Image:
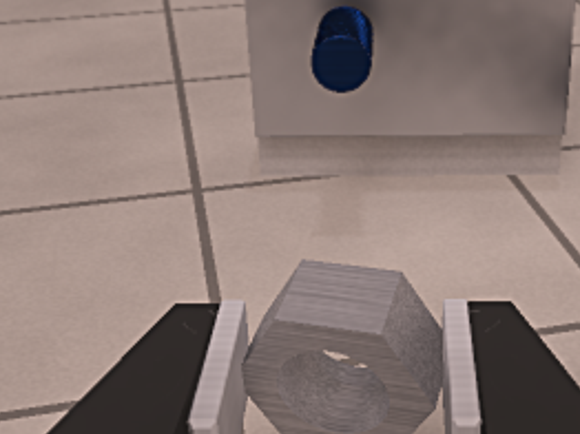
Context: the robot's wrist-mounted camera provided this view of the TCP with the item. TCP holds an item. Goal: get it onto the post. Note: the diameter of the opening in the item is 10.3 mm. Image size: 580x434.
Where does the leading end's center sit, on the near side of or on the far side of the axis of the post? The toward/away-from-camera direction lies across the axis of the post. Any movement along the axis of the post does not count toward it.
Near side
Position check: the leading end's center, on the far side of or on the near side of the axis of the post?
Near side
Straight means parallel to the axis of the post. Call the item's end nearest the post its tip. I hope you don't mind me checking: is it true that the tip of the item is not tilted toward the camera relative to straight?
No
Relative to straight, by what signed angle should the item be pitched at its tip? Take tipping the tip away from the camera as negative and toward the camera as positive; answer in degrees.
-10°
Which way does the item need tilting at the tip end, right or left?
Left
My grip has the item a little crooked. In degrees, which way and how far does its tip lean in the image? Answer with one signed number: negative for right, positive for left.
-11°
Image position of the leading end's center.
(356, 328)
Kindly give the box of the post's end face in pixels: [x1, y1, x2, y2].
[311, 36, 370, 93]
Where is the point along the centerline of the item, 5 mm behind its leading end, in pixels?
(342, 365)
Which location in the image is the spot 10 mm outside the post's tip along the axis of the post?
(337, 88)
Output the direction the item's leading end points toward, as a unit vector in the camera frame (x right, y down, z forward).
[0.21, -0.58, 0.78]
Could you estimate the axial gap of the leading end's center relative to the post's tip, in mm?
73.2 mm
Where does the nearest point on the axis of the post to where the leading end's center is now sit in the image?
(304, 329)
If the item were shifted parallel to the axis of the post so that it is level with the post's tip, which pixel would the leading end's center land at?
(372, 64)
